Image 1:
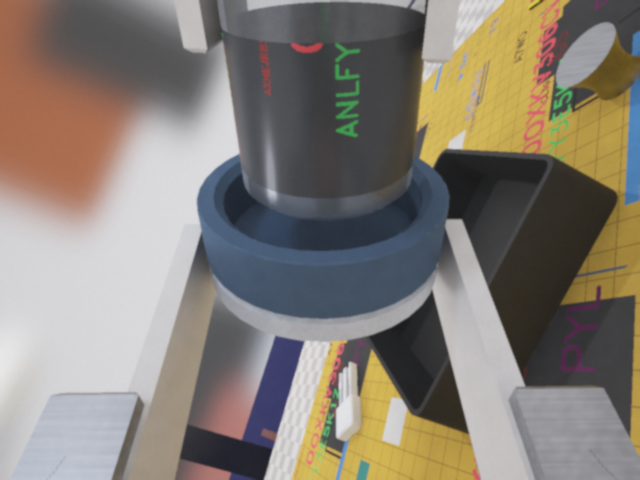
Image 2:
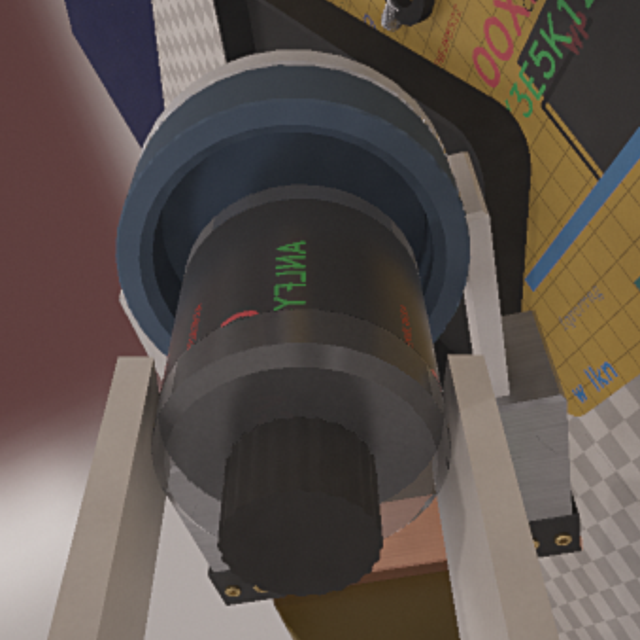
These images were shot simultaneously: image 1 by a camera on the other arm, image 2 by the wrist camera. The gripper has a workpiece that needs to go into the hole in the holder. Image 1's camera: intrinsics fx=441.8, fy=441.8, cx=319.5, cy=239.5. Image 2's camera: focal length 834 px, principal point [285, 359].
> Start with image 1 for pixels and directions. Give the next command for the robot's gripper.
It's lined up and straight, so push it straight in.

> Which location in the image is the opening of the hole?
[322, 185]

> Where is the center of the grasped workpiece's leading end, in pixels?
[327, 178]

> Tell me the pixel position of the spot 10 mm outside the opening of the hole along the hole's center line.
[321, 147]

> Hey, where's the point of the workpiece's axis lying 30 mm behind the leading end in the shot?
[324, 45]

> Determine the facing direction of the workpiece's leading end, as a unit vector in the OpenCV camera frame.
[0.03, 0.80, 0.60]

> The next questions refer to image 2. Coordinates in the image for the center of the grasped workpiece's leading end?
[301, 284]

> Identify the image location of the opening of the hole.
[292, 271]

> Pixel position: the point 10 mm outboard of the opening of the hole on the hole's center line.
[292, 304]

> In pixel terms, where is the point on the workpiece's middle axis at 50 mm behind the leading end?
[300, 509]

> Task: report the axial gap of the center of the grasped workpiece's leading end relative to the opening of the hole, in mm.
2 mm

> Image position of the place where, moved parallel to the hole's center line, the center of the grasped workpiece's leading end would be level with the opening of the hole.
[301, 276]

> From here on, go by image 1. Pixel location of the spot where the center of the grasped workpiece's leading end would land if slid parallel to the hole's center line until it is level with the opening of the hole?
[327, 188]
